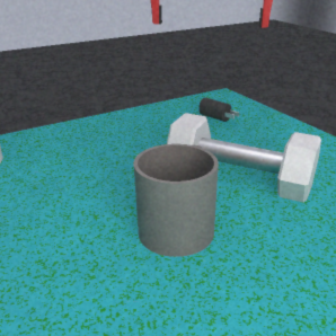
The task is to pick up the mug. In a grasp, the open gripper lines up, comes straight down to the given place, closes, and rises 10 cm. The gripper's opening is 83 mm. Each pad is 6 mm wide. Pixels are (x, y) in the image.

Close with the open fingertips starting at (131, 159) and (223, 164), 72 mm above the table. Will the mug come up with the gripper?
Yes.
